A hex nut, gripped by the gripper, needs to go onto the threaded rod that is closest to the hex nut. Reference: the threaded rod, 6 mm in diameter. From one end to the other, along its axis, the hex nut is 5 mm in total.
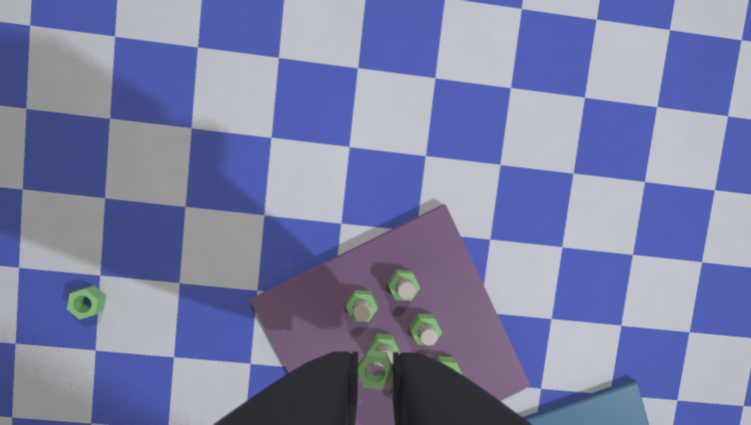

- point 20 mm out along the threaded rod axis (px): x=390, y=389
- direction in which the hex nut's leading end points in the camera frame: [0.05, 0.00, 1.00]
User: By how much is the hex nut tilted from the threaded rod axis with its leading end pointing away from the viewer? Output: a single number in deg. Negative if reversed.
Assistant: 6
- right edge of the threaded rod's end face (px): x=393, y=357
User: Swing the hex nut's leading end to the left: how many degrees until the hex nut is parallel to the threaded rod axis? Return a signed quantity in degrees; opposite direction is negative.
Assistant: 5
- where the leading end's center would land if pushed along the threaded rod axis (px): x=374, y=349
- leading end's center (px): x=375, y=365
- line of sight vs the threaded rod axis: 25°
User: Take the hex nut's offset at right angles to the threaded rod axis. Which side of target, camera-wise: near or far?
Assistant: Near.
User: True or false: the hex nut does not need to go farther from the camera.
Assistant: False
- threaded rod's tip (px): x=385, y=359
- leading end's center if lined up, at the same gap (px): x=388, y=375
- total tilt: 8°
